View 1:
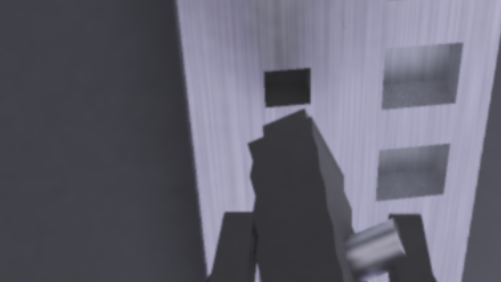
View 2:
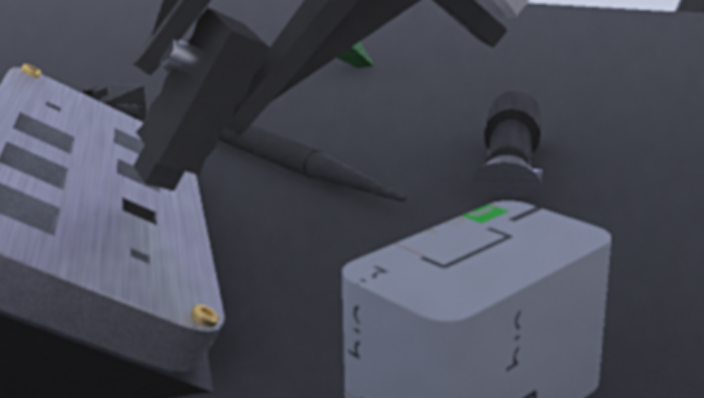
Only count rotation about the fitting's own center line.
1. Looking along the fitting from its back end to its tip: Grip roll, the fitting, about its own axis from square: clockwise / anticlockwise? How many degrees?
22.7 deg anticlockwise

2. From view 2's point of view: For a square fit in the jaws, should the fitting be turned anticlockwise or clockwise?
Clockwise

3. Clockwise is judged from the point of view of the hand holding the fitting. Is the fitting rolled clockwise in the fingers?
No
